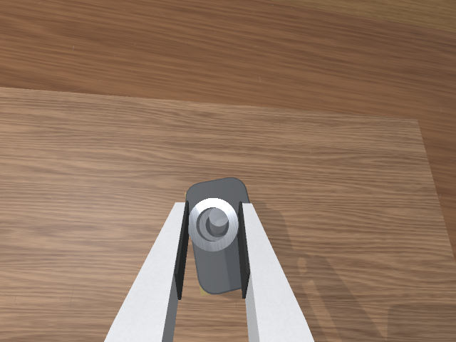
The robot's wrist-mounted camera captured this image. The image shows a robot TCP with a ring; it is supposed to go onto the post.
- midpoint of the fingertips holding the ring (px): (213, 214)
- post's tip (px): (219, 216)
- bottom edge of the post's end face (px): (218, 226)
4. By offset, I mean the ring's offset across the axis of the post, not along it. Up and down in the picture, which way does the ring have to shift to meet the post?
Up
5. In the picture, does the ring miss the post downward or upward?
It misses downward in the picture.
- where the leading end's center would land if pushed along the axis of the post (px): (214, 226)
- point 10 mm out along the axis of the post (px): (219, 212)
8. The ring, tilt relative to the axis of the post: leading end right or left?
right
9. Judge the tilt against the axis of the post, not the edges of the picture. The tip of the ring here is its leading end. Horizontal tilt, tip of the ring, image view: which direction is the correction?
Left
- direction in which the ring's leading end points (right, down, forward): [0.17, 0.21, 0.96]
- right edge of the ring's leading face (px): (239, 224)
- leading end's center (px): (214, 224)
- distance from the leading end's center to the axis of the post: 5.2 mm
